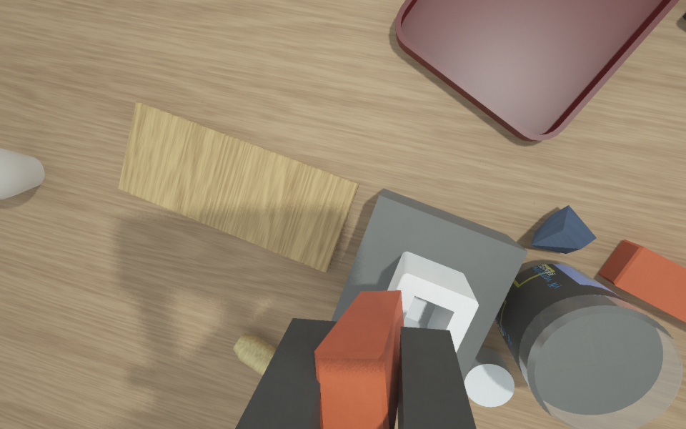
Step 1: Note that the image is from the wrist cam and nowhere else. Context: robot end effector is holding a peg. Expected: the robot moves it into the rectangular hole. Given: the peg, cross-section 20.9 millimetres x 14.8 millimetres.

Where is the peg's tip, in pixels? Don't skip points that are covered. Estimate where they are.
[383, 318]
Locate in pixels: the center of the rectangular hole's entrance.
[423, 328]
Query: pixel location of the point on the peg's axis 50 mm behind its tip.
[359, 382]
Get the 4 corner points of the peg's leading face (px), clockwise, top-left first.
[364, 293], [398, 292], [402, 343], [368, 343]
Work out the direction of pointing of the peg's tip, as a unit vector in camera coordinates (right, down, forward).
[0.22, -0.01, 0.97]
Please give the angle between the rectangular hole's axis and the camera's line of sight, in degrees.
27°
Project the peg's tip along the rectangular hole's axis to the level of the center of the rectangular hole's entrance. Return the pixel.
[383, 316]
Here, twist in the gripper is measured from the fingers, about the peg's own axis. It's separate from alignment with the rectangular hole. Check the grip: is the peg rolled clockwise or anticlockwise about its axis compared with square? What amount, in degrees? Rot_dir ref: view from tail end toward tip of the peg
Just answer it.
anticlockwise, 7°
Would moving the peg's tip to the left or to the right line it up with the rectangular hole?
right
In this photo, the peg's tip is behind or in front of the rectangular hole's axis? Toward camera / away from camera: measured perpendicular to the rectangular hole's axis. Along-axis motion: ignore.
in front
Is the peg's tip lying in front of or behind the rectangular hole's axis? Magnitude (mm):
in front, 4.0 mm
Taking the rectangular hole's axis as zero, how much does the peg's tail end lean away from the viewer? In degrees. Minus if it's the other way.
-9
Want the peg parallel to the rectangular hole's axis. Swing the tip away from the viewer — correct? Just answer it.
no
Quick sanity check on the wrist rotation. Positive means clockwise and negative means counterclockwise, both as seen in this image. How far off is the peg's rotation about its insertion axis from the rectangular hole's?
-26°
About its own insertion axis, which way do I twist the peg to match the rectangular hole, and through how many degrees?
Clockwise, through 26 degrees.
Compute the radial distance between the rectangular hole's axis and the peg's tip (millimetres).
15.1 mm
